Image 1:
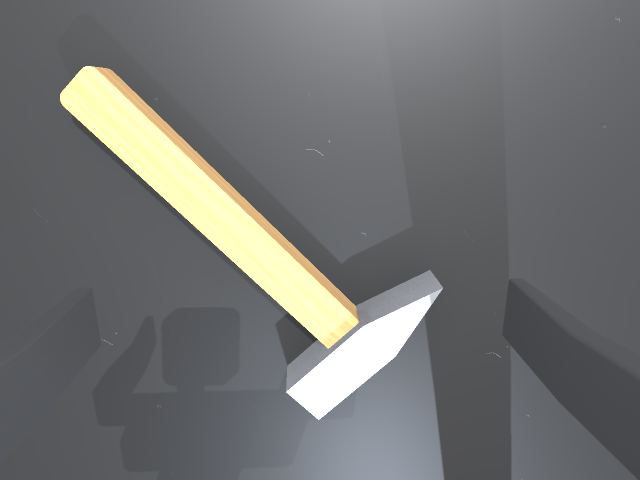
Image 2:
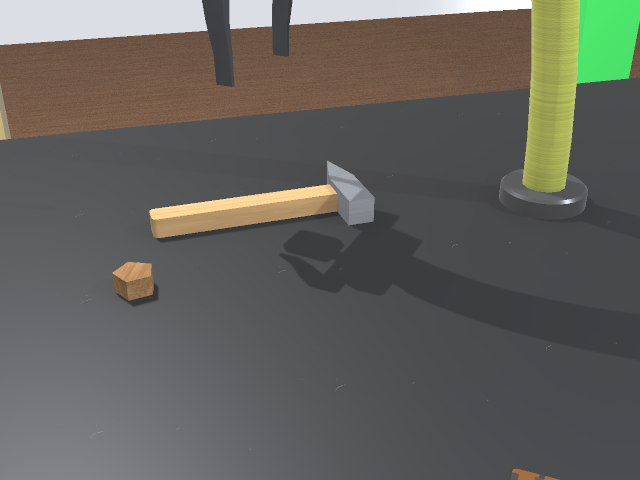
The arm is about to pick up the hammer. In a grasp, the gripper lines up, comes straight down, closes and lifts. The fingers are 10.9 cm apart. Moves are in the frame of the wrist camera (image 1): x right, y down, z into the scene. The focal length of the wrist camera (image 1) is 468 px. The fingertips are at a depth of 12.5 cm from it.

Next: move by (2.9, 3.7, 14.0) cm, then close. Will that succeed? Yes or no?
Yes

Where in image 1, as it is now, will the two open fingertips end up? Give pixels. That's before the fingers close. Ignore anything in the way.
(267, 341) and (459, 336)

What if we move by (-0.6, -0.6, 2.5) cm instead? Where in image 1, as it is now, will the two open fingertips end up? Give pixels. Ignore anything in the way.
(114, 286) and (455, 279)

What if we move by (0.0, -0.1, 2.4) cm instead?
(133, 300) and (475, 292)

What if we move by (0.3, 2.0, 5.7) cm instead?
(176, 345) and (455, 338)

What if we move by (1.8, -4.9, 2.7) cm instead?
(193, 150) and (528, 147)

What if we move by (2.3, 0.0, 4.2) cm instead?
(219, 297) and (522, 291)

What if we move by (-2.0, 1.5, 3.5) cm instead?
(87, 345) and (406, 337)

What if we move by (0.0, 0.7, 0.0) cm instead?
(96, 344) and (505, 334)
